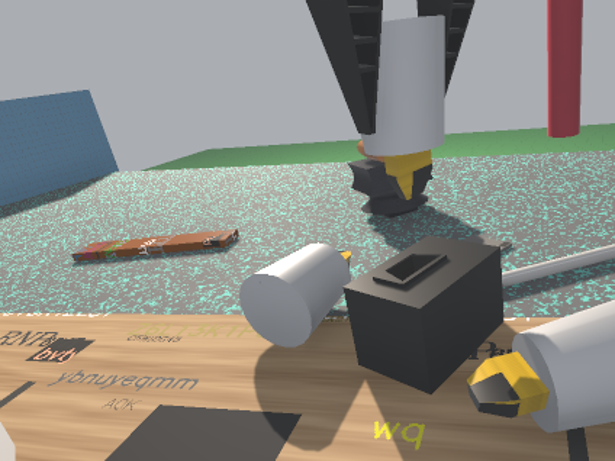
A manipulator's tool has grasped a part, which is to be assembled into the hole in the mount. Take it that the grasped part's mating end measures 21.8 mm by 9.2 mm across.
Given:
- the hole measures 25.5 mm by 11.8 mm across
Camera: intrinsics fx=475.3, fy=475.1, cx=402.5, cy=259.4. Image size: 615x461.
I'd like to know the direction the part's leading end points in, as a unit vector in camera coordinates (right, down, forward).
[0.13, 0.91, 0.40]
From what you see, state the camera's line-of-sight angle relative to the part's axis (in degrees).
74
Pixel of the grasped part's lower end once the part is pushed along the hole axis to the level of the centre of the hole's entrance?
x=417, y=253
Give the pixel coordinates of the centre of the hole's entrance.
x=410, y=264
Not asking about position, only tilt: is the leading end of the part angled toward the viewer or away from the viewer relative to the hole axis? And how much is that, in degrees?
0 degrees
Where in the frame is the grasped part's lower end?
x=410, y=195
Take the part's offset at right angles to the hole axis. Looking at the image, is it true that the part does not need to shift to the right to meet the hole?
Yes
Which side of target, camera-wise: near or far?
Far.
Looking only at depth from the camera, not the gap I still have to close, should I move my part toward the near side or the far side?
Toward the near side.
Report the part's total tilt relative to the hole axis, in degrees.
0
